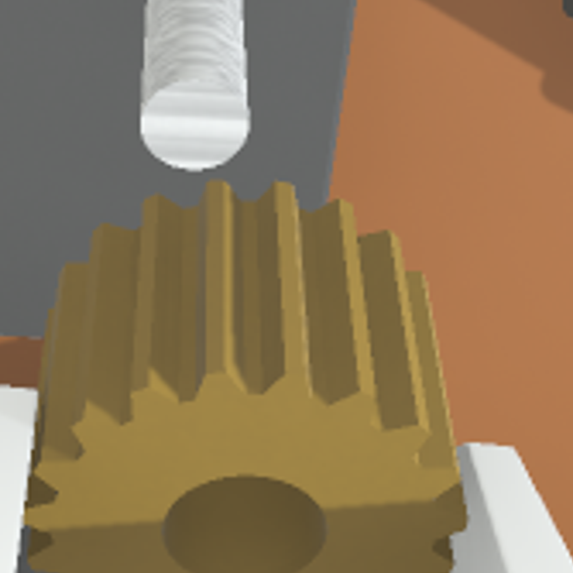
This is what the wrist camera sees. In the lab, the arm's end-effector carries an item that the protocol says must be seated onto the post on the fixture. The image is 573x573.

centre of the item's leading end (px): [240, 331]
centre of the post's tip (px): [194, 125]
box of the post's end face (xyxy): [140, 79, 248, 169]
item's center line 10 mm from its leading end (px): [242, 438]
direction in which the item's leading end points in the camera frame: [-0.02, -0.55, 0.83]
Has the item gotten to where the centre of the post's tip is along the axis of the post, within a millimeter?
no
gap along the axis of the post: 28.1 mm
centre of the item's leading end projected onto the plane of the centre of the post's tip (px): [231, 113]
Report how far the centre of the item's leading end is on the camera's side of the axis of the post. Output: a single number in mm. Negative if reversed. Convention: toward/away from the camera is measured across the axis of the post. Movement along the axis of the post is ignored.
1.1
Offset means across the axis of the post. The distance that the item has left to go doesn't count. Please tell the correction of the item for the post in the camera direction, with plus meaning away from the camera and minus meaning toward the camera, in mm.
+1.1 mm
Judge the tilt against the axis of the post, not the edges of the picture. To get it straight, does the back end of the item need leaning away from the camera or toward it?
Toward the camera
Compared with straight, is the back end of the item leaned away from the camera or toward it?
Away from the camera
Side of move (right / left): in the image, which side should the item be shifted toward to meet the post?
Left
